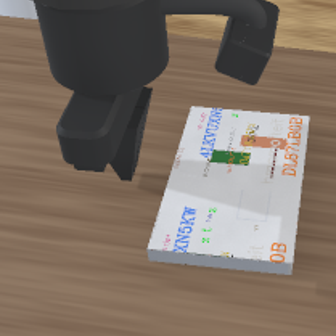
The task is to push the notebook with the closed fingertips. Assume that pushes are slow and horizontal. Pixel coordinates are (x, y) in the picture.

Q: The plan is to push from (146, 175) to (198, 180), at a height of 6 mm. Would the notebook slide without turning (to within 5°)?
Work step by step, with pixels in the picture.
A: In the picture, it goes mostly right.
The center of mass is at (236, 182).
The push's line passes through the center of mass.
Pushing right, through the center of mass, slides it with almost no turn.
Answer: Yes.
